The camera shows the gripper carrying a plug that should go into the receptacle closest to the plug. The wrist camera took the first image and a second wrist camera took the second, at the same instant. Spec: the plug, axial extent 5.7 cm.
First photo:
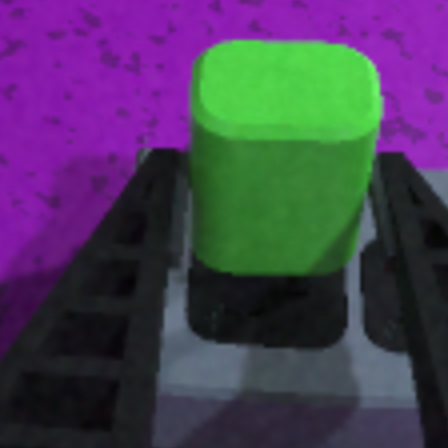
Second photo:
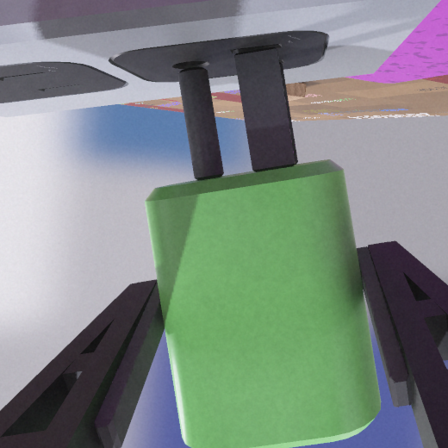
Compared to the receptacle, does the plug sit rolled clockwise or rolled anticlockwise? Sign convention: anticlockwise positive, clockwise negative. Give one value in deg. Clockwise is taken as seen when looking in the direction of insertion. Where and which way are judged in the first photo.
2
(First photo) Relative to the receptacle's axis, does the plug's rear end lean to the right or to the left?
left
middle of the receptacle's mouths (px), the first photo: (267, 284)
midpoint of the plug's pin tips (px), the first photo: (267, 283)
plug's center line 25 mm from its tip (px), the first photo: (275, 206)
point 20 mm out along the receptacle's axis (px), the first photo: (278, 224)
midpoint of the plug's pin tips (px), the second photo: (228, 63)
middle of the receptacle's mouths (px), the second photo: (227, 60)
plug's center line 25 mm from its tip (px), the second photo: (253, 218)
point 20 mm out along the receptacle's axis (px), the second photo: (242, 185)
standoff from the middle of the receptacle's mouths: 0.5 mm
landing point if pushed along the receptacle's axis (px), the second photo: (228, 60)
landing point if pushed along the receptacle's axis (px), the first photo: (267, 284)
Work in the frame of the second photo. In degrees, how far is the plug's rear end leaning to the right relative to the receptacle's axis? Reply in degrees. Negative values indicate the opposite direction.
2
